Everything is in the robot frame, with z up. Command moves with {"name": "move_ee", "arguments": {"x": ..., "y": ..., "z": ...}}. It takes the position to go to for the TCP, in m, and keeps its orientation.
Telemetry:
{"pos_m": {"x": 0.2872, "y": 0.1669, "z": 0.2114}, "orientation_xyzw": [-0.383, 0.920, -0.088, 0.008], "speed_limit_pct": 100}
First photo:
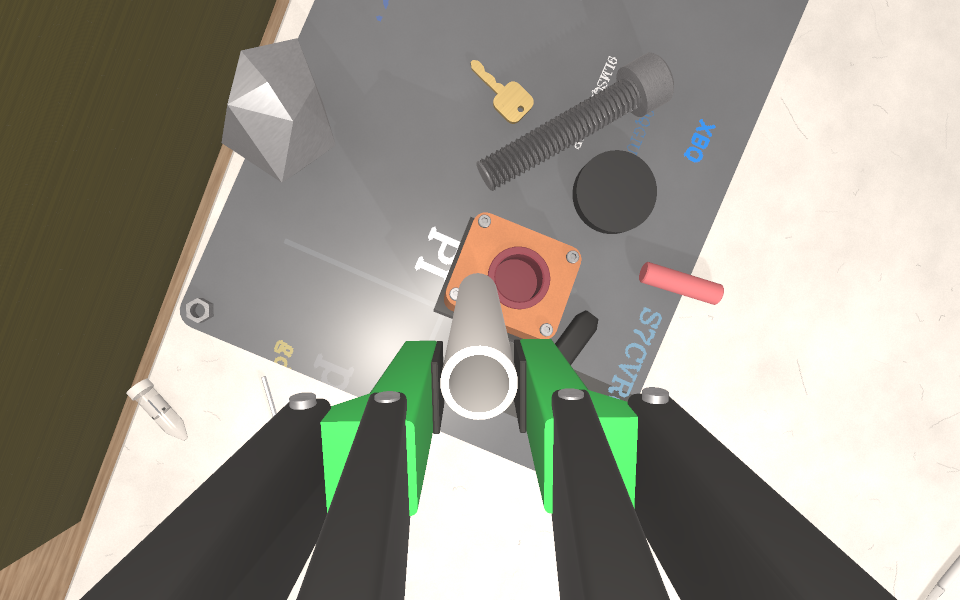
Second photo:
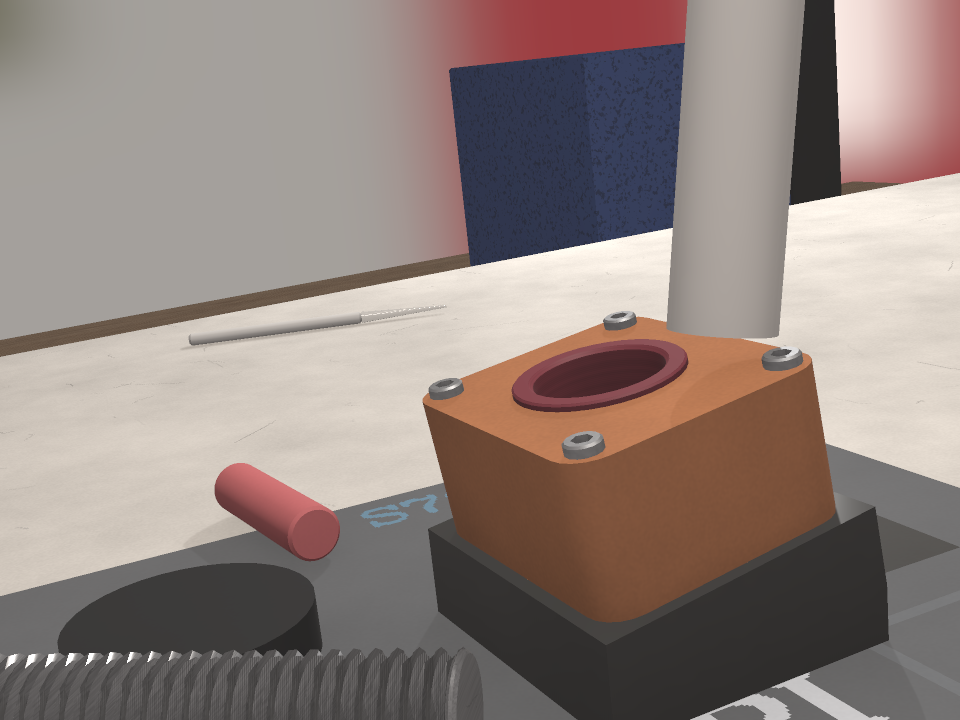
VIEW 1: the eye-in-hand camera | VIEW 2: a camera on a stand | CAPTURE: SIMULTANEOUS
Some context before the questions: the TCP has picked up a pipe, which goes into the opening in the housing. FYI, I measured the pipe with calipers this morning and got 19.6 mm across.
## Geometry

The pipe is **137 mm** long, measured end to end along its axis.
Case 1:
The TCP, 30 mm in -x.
{"name": "move_ee", "arguments": {"x": 0.2572, "y": 0.1669, "z": 0.2114}}
